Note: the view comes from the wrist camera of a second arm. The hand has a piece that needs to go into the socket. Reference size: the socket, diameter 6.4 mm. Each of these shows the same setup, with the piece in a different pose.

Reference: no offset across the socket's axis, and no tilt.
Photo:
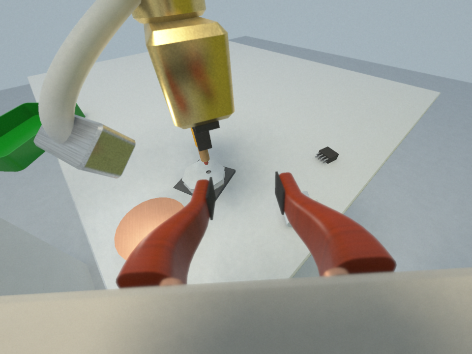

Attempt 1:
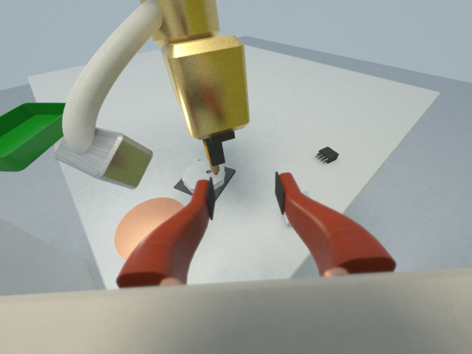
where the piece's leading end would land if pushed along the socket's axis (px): (216, 174)

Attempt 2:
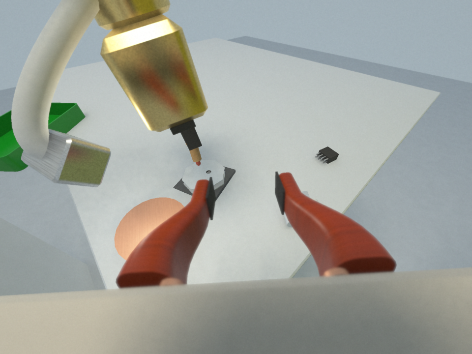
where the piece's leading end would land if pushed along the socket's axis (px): (201, 174)

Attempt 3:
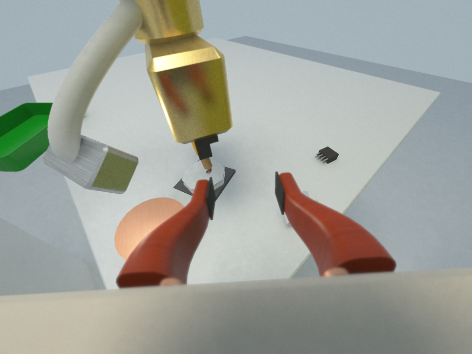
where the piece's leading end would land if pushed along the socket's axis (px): (210, 173)

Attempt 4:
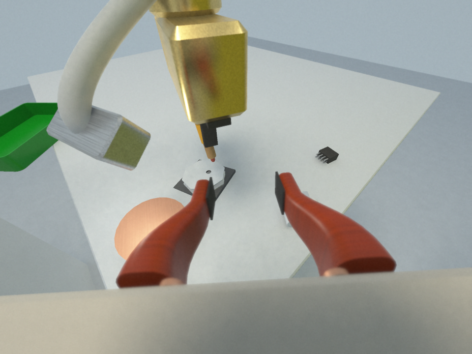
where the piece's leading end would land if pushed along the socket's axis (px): (215, 169)
